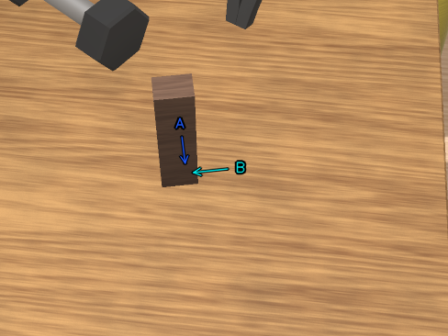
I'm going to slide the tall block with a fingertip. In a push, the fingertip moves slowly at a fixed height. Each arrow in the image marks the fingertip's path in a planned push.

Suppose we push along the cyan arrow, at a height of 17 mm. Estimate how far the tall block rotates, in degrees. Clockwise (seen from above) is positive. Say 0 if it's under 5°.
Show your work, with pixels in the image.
The push goes from (227, 168) to (193, 172).
In the image, it goes mostly left.
The center of mass is at (176, 133). Projected to the push's height, it's at (178, 163).
The push's line passes below the center of mass.
Pushing left, below the center of mass, turns it clockwise.
Answer: 12
